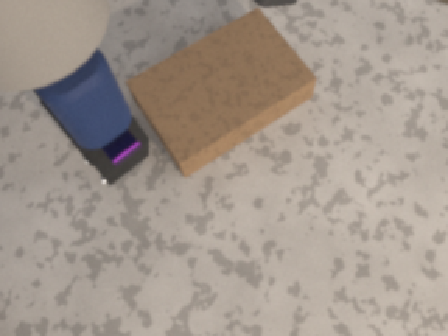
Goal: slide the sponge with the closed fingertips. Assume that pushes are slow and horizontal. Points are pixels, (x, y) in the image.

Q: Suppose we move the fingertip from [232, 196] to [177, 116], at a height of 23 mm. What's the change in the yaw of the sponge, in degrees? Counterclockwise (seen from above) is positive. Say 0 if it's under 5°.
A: -27
